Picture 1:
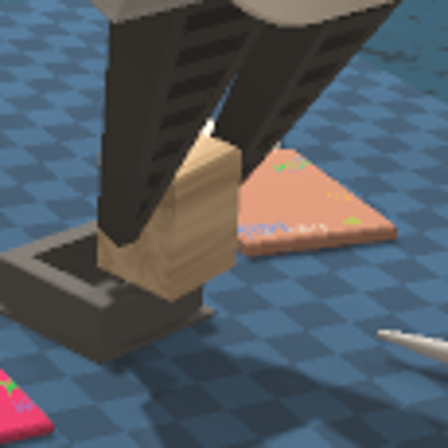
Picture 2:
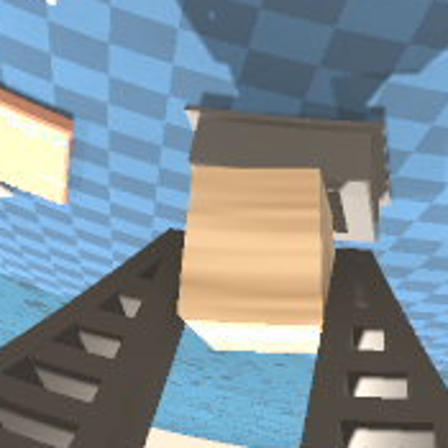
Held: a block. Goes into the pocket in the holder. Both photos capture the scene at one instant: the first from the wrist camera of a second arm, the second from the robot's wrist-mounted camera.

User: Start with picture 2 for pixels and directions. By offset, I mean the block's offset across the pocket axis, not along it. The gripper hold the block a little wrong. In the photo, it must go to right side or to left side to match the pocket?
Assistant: Right side
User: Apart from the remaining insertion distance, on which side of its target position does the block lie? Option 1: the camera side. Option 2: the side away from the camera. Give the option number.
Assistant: 1
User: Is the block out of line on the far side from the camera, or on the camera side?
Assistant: On the camera side, 15.1 mm.
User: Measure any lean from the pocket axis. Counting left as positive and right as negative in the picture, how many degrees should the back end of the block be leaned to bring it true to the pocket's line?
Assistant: 6°
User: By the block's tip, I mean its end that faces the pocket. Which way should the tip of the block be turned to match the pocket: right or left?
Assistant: Right
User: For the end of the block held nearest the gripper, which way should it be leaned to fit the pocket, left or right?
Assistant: left
